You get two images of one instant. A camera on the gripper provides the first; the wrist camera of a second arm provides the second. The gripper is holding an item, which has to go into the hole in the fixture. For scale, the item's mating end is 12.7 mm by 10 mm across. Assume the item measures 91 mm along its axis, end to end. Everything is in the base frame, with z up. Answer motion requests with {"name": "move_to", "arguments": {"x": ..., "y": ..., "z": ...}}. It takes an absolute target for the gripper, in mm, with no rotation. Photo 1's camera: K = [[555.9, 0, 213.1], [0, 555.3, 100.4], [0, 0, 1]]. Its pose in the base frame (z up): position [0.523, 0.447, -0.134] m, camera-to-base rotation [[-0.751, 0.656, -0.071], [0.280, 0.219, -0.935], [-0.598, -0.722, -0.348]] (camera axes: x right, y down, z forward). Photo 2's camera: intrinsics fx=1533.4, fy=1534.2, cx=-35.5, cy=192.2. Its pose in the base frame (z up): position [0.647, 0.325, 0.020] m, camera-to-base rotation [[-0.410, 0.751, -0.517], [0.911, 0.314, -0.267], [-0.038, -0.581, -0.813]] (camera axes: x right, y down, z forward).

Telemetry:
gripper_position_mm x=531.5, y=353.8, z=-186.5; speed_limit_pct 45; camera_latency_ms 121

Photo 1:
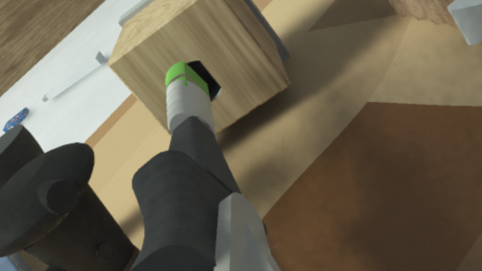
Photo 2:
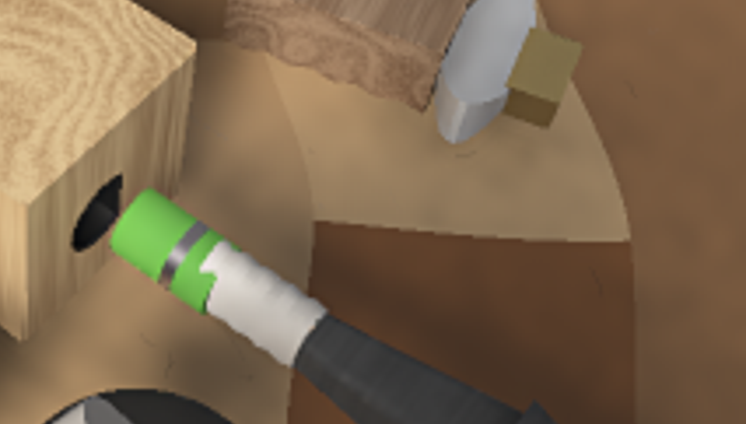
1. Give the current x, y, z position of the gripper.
x=531.5, y=353.8, z=-186.5
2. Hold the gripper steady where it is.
{"name": "move_to", "arguments": {"x": 531.5, "y": 353.8, "z": -186.5}}
